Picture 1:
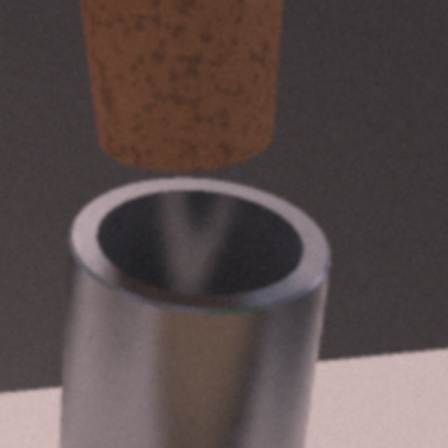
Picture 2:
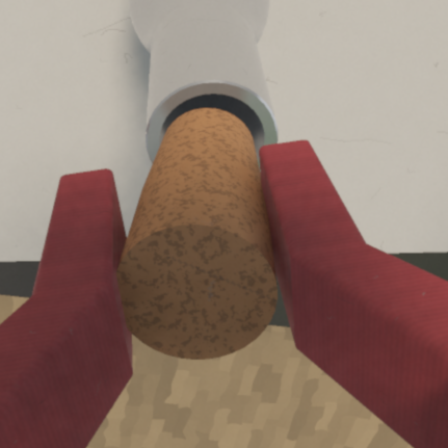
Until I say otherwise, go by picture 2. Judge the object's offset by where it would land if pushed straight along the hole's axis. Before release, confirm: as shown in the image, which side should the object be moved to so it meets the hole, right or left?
Right

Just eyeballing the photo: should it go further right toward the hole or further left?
It should go further right.

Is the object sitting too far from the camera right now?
No

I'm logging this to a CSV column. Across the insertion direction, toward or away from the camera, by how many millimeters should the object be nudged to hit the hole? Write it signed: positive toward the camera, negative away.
-4

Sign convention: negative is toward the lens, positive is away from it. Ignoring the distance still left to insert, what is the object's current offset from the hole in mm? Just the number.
-4

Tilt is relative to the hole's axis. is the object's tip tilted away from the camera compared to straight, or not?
yes

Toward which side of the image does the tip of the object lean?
Right
